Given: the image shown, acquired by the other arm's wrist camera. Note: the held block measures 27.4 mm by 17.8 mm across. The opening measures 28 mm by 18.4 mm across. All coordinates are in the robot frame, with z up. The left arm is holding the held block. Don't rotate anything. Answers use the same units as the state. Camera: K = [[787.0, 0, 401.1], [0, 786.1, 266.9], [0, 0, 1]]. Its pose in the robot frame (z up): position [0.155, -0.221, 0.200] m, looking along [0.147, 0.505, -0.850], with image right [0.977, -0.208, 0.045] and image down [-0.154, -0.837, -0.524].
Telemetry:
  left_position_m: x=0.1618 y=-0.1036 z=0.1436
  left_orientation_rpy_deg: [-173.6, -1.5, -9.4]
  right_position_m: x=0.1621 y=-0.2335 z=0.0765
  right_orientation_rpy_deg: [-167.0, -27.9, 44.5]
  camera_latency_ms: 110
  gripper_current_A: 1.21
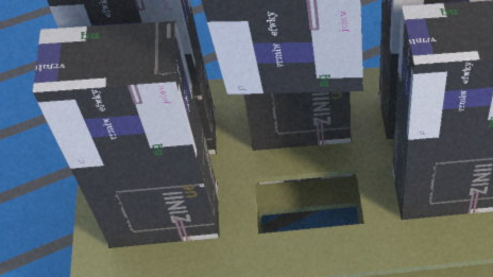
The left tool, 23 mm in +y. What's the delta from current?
x=0.0000 y=0.0230 z=0.0000
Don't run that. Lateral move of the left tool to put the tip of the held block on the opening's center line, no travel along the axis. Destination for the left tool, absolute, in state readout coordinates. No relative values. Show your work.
Now at x=0.1618 y=-0.1036 z=0.1436
Move by x=0.0001 y=0.0037 z=0.0000
x: 0.1618 + 0.0001 = 0.1619
y: -0.1036 + 0.0037 = -0.0999
z: 0.1436 + 0.0000 = 0.1436
So: x=0.1619 y=-0.0999 z=0.1436
